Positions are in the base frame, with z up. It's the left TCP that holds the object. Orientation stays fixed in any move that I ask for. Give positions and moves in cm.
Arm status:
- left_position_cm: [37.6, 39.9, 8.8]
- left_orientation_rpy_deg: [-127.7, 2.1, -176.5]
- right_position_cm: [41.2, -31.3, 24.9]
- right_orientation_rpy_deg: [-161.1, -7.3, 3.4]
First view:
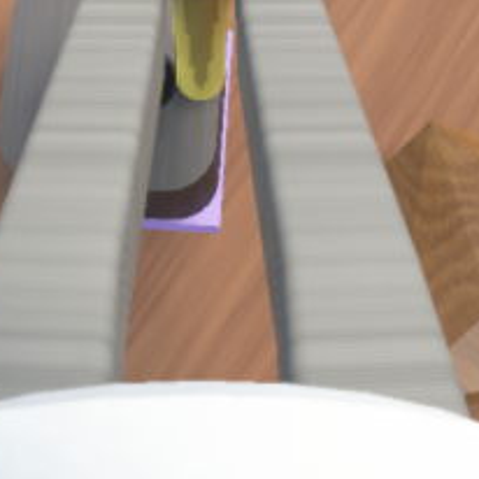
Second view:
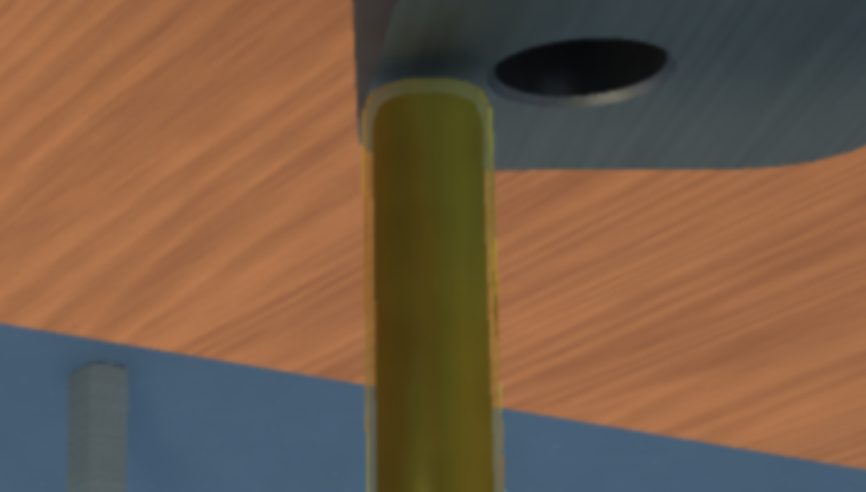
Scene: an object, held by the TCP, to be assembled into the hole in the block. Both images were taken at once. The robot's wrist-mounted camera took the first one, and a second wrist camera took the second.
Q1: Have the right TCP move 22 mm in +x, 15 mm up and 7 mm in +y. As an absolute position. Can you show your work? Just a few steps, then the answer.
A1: Now at [41.2, -31.3, 24.9]
Move by [2.2, 0.7, 1.5]
x: 41.2 + 2.2 = 43.4
y: -31.3 + 0.7 = -30.6
z: 24.9 + 1.5 = 26.4
Final answer: [43.4, -30.6, 26.4]
